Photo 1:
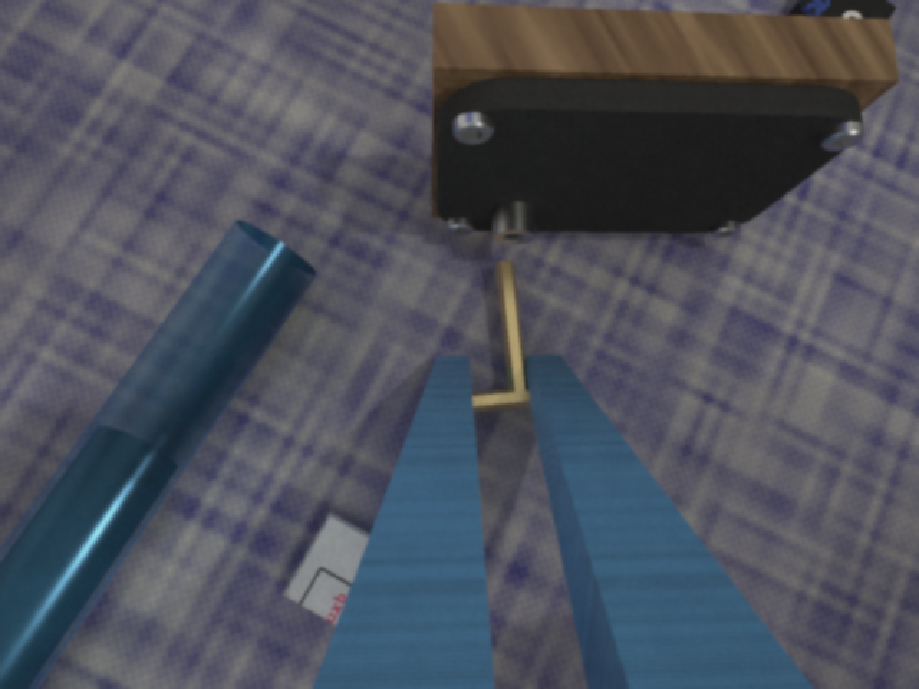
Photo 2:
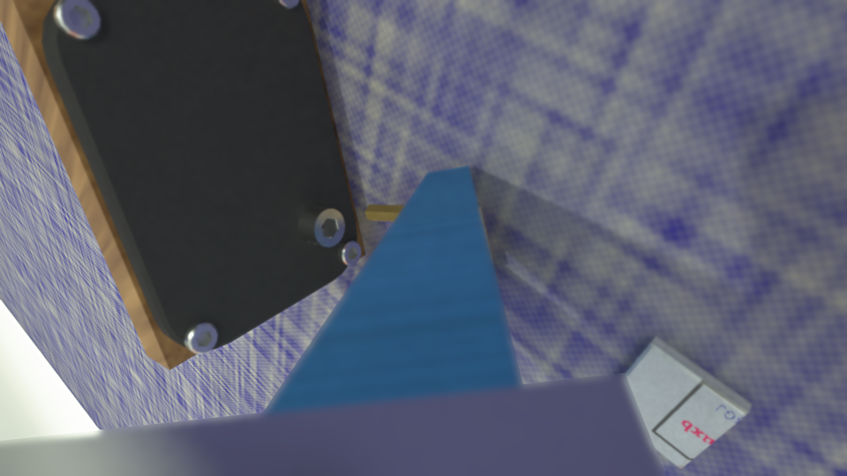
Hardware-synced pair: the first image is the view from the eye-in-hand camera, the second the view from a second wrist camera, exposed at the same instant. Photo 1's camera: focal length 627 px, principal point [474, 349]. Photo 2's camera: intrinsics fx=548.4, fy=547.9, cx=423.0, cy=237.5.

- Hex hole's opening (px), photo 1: [513, 237]
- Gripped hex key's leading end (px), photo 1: [504, 262]
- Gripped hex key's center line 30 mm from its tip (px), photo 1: [518, 390]
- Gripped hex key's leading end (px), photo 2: [370, 212]
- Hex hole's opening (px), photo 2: [330, 228]
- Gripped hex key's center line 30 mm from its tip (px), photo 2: [466, 216]
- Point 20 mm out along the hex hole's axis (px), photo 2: [391, 239]
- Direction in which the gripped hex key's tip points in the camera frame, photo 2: [-0.74, -0.06, 0.67]
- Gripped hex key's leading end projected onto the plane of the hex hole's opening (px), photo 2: [366, 211]
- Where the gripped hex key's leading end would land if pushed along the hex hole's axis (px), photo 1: [504, 255]
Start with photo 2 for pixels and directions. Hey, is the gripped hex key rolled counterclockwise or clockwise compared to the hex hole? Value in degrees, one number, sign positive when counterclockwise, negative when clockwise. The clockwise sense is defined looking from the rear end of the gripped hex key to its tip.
2
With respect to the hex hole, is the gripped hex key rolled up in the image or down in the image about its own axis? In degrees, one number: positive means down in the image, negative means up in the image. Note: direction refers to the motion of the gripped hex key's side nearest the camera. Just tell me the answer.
2
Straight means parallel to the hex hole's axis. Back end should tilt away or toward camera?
away
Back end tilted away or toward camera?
toward
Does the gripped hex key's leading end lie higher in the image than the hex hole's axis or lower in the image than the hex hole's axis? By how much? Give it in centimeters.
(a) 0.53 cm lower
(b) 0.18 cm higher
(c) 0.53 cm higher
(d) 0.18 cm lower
c
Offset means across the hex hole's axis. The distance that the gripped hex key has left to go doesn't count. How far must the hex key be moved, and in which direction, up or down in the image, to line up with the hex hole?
5.3 mm down
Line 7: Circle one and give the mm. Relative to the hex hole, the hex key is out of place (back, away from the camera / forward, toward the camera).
Back, away from the camera, 10.6 mm
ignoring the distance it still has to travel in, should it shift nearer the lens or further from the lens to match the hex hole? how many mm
nearer the lens, 10.6 mm
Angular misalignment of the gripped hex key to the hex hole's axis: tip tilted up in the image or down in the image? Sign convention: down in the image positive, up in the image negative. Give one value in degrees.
4
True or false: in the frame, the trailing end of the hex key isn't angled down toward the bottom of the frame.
True
